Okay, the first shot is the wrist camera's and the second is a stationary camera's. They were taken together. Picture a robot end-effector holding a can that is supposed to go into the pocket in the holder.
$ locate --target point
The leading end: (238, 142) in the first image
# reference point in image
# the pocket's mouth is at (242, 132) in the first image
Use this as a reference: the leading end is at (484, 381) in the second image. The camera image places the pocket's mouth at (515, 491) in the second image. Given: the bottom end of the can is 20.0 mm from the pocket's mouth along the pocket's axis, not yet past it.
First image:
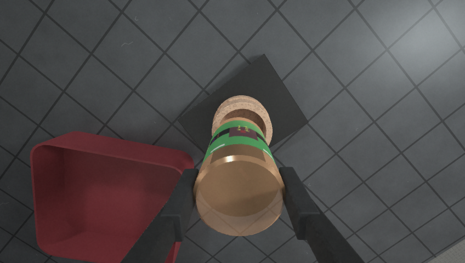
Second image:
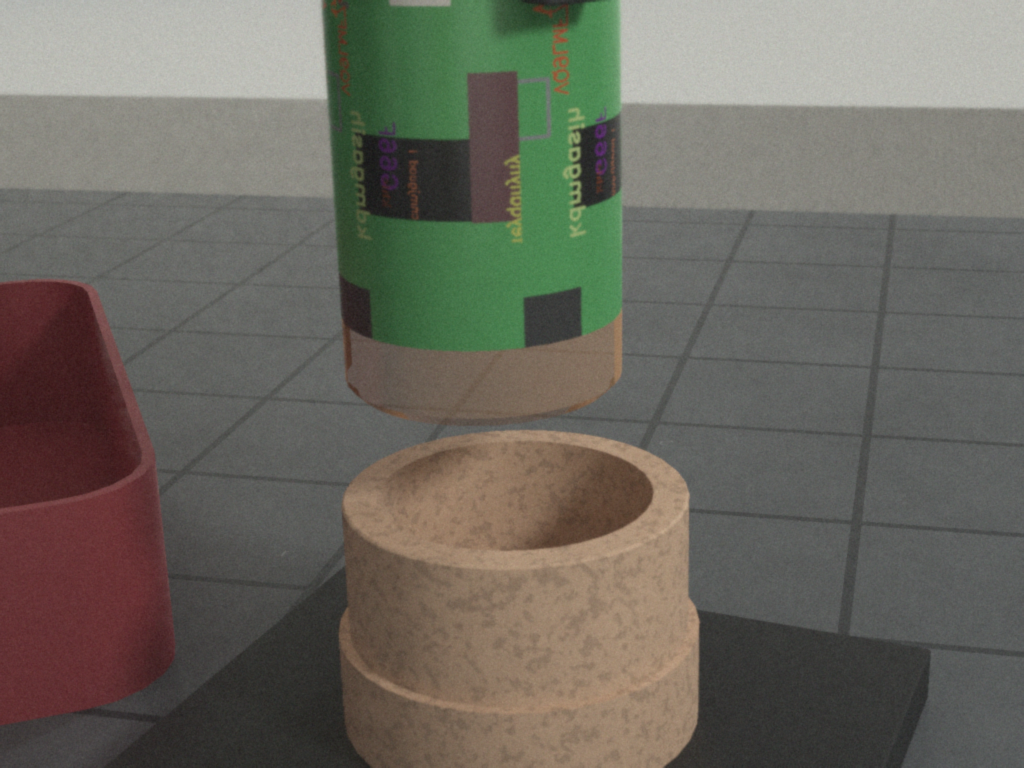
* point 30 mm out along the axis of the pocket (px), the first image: (243, 142)
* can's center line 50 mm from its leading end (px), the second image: (474, 91)
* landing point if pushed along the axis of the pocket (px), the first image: (238, 135)
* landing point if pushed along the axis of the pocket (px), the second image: (487, 487)
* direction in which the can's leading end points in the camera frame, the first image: [0.00, -0.28, 0.96]
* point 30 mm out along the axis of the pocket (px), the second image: (510, 328)
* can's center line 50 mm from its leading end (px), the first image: (238, 166)
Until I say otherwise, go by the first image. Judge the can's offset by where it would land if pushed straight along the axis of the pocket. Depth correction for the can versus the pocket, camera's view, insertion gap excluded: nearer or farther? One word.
nearer
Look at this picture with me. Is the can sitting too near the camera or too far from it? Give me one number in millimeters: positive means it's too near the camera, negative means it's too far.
-3 mm
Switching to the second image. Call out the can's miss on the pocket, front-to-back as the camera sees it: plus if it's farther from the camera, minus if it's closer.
+2 mm
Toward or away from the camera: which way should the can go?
Toward the camera
